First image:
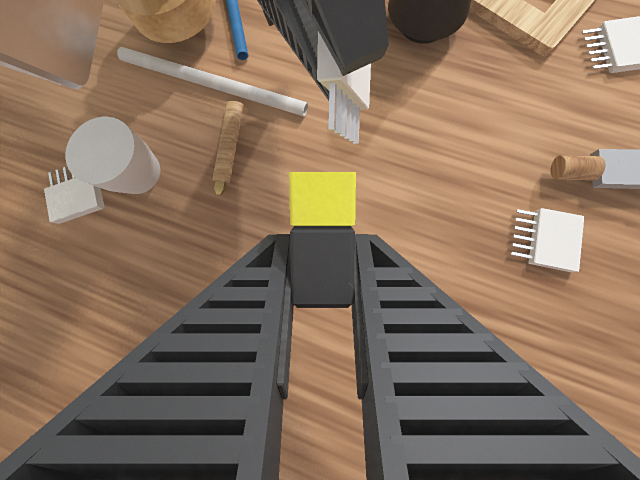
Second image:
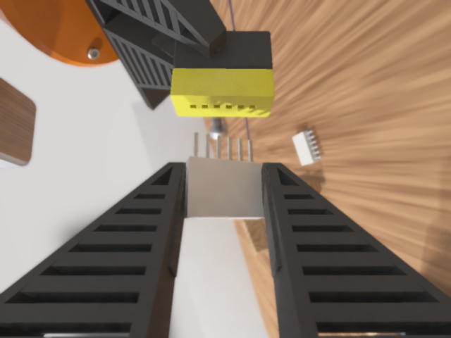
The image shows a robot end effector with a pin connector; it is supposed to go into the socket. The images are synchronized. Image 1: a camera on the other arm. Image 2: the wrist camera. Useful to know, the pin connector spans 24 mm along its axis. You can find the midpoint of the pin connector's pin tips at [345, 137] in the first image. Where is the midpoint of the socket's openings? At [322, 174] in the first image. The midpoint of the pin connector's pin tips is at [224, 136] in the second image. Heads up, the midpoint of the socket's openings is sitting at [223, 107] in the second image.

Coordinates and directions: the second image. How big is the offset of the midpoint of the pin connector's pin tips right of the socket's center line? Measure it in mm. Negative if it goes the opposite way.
0.4
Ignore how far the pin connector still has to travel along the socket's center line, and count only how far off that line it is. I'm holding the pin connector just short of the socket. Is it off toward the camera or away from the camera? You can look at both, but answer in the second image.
It's off away from the camera.
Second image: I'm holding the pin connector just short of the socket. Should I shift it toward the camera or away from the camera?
I should shift it toward the camera.
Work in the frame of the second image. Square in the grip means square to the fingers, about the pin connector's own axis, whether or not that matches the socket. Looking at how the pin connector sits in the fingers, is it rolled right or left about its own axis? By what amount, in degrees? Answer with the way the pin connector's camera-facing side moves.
20.0° right
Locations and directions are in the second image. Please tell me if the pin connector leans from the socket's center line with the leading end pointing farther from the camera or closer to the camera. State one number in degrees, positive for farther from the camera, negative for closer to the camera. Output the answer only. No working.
-1.3
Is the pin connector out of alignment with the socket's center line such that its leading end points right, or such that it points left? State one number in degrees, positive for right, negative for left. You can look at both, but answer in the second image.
-1.0
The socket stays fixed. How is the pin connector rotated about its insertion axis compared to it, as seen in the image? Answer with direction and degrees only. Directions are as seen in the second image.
clockwise 20.0 degrees
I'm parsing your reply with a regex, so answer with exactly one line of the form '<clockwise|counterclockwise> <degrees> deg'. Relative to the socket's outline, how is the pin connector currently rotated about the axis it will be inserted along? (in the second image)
clockwise 20.0 deg
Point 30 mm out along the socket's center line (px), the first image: [322, 17]
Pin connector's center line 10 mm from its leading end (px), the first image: [347, 86]
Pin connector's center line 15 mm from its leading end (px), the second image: [224, 185]
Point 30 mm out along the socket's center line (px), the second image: [222, 209]
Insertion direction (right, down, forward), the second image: [0.00, -0.95, 0.30]
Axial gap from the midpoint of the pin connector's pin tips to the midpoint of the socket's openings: 7.4 mm
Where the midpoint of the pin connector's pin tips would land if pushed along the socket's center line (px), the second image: [224, 115]
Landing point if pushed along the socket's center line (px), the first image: [345, 174]
